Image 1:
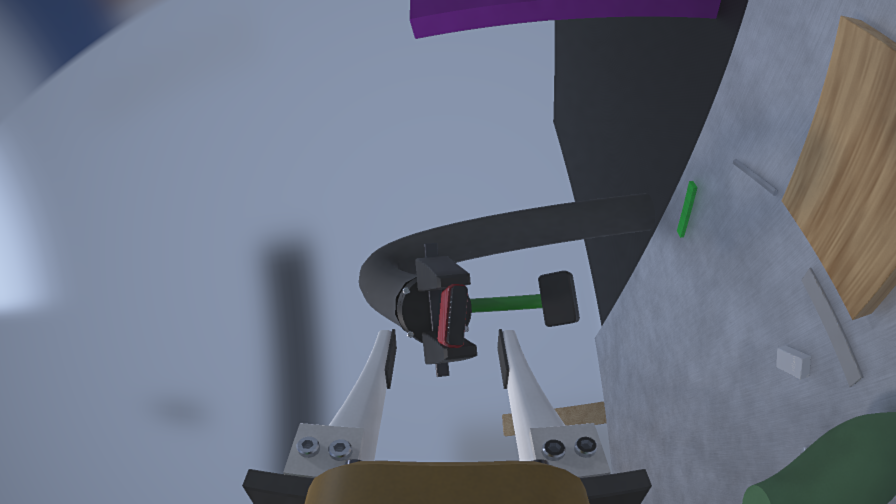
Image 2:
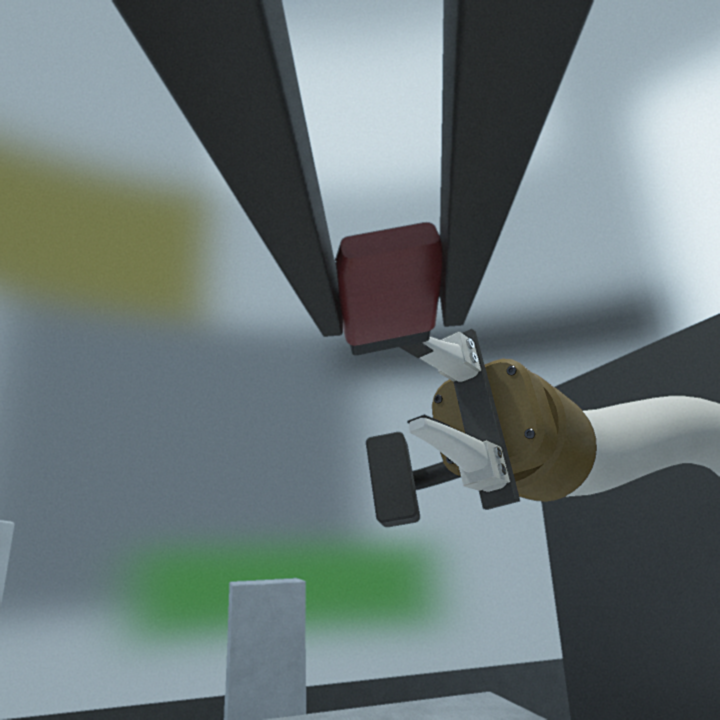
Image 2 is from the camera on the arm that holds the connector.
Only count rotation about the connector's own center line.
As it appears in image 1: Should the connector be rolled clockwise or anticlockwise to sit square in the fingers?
Anticlockwise
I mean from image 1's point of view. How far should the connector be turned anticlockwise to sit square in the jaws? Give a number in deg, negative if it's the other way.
11
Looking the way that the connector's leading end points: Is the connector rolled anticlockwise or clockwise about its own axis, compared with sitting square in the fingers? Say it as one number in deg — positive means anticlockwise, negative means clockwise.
11
